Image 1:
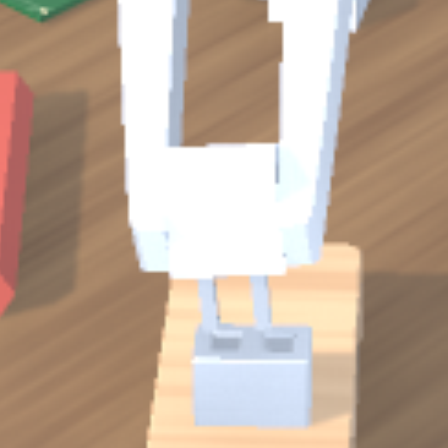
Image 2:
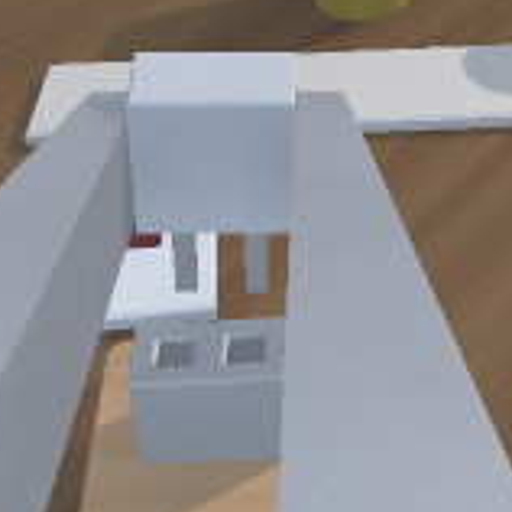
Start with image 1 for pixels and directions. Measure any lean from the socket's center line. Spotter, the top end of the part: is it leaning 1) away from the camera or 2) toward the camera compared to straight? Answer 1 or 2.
1
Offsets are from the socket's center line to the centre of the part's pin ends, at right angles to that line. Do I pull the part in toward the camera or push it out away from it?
Push it out away from the camera, 4 mm.
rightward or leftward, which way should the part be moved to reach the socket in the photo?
rightward
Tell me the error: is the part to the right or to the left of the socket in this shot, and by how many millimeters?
To the left, 2 millimeters
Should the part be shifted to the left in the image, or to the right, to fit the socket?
It should be shifted to the right.
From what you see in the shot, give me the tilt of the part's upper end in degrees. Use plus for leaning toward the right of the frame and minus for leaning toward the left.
-4°
